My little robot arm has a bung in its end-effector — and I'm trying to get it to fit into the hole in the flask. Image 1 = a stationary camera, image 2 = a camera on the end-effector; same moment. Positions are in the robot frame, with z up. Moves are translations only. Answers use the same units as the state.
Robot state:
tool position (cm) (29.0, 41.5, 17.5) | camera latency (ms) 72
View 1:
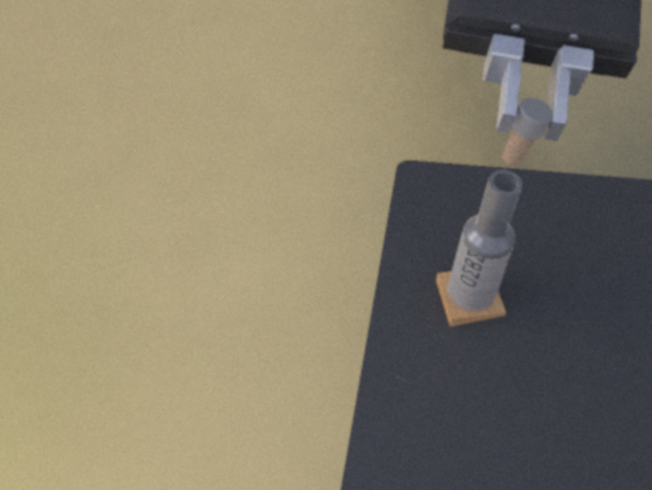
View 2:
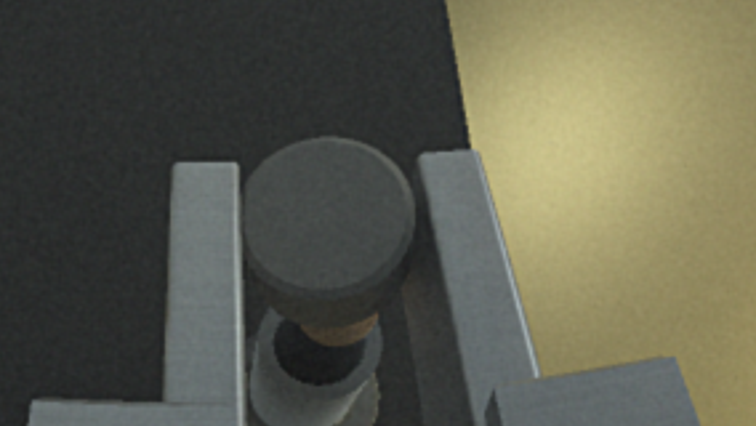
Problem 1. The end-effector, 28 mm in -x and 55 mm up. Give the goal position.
(26.2, 41.5, 23.0)

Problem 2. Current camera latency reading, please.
72 ms
